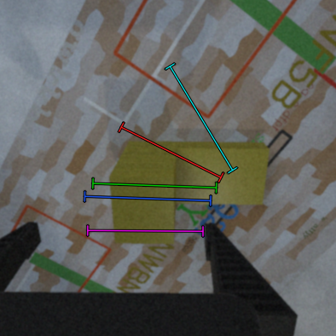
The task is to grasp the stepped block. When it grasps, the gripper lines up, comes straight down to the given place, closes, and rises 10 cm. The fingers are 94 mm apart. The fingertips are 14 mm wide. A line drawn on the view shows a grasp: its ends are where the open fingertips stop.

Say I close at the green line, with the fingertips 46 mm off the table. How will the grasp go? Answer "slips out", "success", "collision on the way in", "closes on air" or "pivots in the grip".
success
